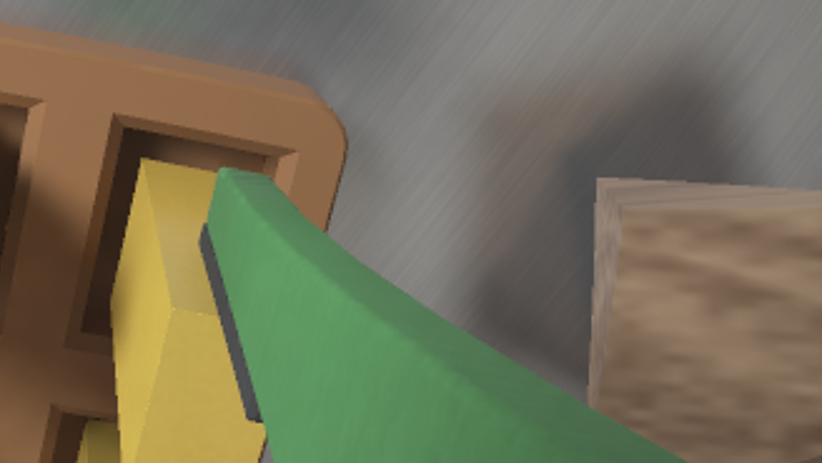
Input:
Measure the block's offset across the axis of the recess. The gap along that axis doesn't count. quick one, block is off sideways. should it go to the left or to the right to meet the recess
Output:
to the right
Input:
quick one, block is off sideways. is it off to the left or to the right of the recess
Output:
to the left
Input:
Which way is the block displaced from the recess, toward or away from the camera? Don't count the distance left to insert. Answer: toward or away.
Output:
toward
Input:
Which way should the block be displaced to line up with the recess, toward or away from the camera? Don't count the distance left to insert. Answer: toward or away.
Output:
away
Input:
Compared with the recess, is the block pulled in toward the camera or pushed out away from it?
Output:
Pulled in
